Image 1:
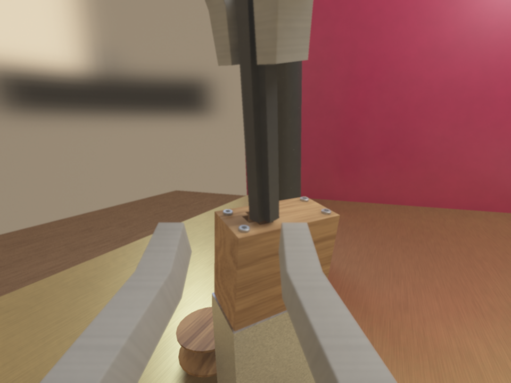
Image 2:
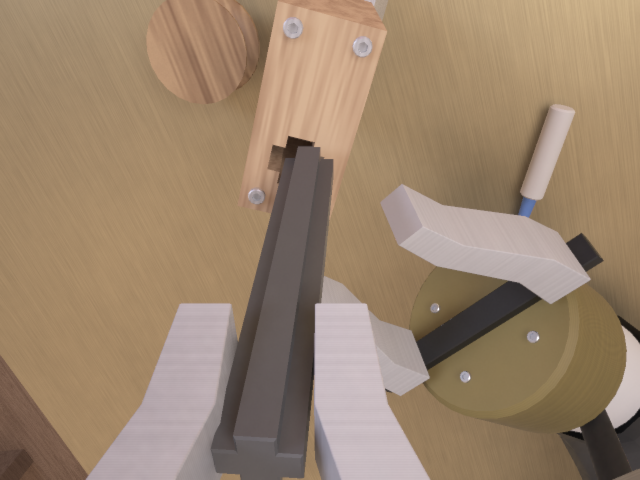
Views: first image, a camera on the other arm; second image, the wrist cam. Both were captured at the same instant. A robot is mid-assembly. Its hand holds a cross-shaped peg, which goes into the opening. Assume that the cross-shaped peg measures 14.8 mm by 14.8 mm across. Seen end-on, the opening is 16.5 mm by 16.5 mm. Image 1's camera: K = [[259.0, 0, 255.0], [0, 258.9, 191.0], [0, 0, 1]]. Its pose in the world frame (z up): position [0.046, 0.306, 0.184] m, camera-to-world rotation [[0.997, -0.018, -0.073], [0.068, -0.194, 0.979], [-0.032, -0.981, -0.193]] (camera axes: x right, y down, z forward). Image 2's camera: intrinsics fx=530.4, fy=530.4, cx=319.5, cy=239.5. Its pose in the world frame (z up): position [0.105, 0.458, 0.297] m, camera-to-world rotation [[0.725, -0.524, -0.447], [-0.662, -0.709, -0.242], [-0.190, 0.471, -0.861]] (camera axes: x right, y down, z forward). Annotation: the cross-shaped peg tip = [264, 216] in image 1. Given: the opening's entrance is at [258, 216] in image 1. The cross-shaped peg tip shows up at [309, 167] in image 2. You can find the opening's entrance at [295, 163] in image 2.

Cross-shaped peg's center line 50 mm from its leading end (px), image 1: [260, 117]
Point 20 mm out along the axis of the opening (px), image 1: [261, 181]
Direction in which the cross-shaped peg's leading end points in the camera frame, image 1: [0.05, 0.93, 0.37]
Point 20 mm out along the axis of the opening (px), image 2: [292, 191]
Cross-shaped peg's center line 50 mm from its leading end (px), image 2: [291, 270]
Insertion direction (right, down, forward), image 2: [0.01, -0.52, 0.85]
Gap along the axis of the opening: 2 mm
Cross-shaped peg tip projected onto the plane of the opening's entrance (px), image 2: [309, 164]
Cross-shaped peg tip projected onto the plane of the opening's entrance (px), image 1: [264, 220]
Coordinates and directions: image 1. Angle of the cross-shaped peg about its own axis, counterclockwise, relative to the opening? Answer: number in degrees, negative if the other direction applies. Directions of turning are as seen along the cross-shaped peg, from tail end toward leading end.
14.4
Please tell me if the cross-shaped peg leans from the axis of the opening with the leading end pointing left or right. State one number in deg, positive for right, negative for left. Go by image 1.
6.1
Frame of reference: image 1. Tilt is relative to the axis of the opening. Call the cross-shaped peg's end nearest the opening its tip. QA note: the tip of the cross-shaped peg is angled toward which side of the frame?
Right
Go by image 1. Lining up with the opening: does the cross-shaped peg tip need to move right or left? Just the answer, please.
Left
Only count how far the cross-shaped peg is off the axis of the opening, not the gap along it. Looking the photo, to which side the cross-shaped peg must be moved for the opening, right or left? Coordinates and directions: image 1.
Left
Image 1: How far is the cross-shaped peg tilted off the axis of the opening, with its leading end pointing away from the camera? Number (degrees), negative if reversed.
1.4
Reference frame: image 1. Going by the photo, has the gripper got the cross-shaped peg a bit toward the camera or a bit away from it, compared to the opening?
A bit toward the camera, 3 mm.
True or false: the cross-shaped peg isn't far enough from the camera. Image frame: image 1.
True
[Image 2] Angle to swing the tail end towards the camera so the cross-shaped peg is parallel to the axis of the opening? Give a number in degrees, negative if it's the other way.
5.5
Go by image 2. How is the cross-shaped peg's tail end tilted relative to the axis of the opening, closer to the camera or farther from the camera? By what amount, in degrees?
Farther, 5.5 degrees
